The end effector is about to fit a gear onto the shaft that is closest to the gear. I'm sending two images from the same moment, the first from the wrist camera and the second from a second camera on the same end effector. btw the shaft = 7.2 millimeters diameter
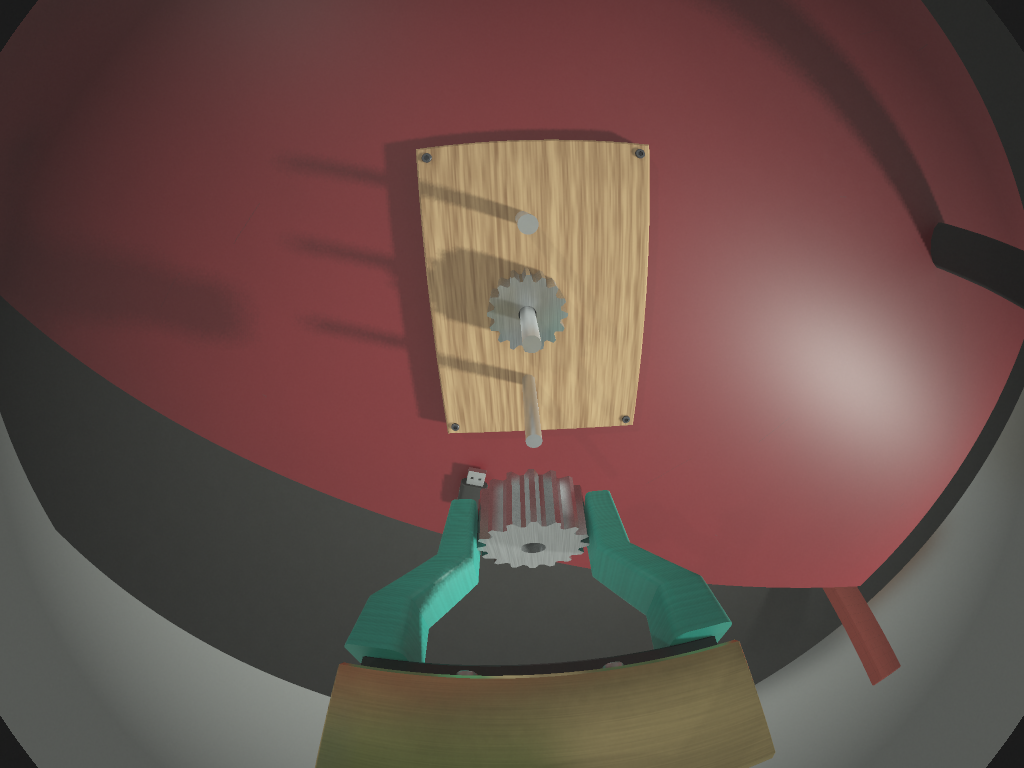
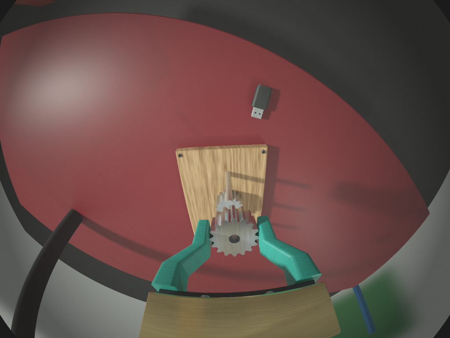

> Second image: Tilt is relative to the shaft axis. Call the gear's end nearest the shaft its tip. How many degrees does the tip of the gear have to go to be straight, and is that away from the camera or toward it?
14°, toward the camera
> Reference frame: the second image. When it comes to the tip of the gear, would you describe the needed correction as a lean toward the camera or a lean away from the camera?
Toward
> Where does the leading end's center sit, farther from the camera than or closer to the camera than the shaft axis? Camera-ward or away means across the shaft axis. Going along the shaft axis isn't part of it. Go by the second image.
Closer
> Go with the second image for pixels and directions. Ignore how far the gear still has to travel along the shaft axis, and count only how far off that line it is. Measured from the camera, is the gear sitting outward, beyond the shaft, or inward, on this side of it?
Inward
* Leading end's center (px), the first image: (530, 499)
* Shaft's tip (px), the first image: (534, 441)
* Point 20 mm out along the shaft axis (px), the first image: (536, 471)
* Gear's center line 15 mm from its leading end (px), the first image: (532, 535)
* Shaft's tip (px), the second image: (229, 202)
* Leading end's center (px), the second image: (233, 224)
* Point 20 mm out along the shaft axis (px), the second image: (229, 216)
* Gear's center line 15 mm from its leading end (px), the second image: (234, 235)
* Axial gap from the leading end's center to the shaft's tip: 32.3 mm
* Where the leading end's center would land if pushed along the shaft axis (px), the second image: (232, 200)
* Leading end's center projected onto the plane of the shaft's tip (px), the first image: (527, 446)
